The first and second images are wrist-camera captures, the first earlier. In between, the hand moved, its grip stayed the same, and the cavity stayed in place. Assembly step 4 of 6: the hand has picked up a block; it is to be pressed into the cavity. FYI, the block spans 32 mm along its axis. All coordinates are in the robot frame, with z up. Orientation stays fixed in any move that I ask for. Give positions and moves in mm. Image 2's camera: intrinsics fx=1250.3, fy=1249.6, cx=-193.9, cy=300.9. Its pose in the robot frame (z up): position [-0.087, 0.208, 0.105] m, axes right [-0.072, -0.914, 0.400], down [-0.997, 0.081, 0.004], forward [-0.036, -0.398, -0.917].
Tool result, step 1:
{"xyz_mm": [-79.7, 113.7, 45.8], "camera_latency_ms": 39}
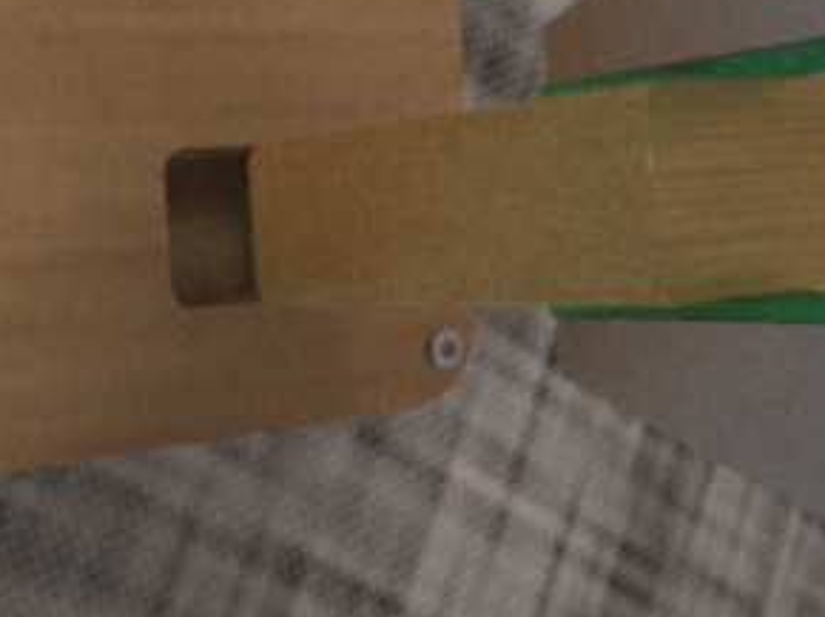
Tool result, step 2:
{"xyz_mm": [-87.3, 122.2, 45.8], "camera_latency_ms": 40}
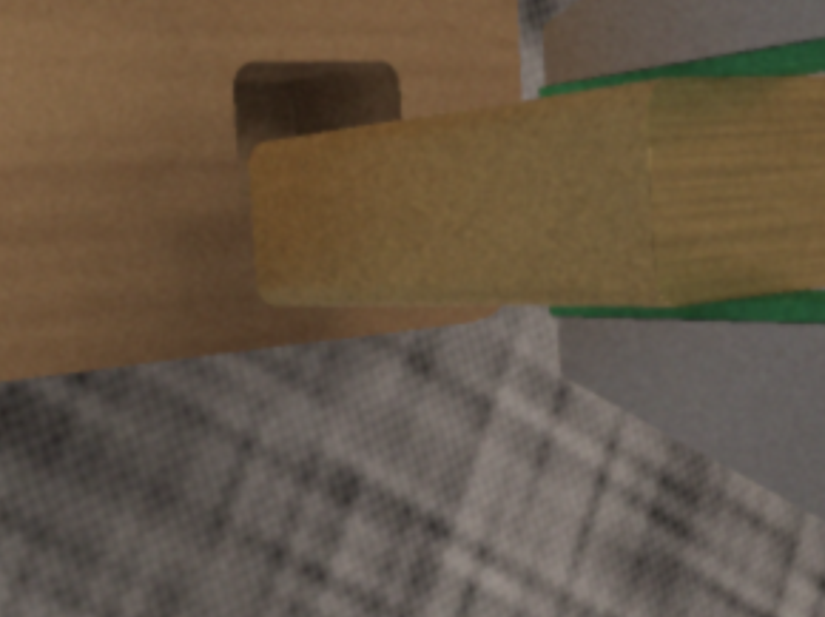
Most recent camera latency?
40 ms
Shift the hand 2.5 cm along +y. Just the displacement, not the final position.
[0.0, 25.0, 0.0]
